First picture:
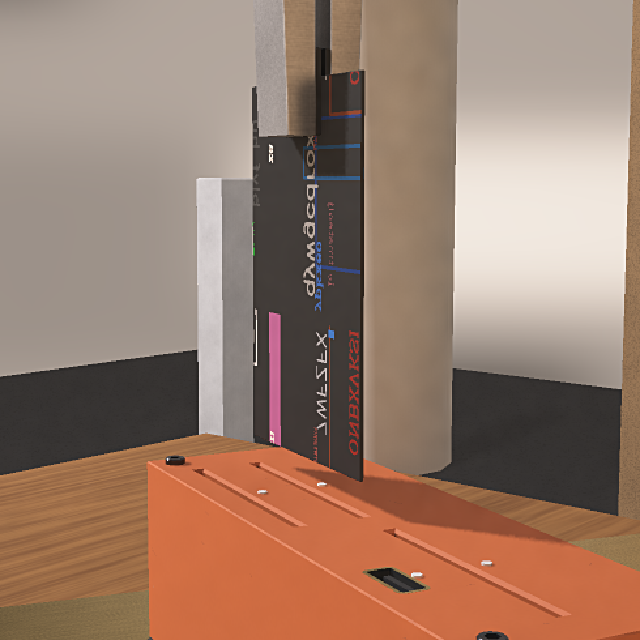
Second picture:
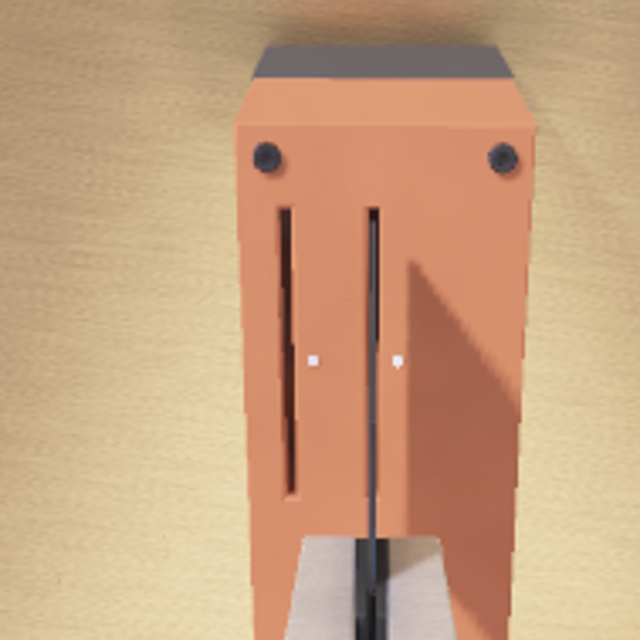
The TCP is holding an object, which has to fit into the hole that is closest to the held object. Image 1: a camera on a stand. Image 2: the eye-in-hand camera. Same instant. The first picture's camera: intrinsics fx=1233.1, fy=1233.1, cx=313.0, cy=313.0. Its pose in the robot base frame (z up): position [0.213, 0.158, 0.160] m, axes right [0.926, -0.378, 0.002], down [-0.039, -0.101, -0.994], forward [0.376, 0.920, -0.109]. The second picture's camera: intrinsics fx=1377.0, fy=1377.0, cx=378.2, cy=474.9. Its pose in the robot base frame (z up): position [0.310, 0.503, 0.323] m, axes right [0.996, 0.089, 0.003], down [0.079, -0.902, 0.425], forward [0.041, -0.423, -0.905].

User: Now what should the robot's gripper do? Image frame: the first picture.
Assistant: It's lined up and straight, so guide it straight in.
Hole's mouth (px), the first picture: (304, 487)
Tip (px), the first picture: (304, 456)
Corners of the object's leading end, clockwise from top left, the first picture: (256, 436), (259, 435), (360, 480), (356, 480)
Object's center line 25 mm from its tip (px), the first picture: (304, 349)
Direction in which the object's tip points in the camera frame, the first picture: [0.00, 0.99, 0.11]
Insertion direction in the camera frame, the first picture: [0.00, 0.99, 0.11]
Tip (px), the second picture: (373, 372)
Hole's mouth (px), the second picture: (373, 360)
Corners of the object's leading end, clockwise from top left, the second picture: (371, 229), (376, 229), (375, 504), (370, 504)
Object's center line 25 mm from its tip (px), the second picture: (372, 429)
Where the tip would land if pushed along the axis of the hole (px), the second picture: (373, 358)
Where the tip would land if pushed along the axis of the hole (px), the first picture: (304, 487)
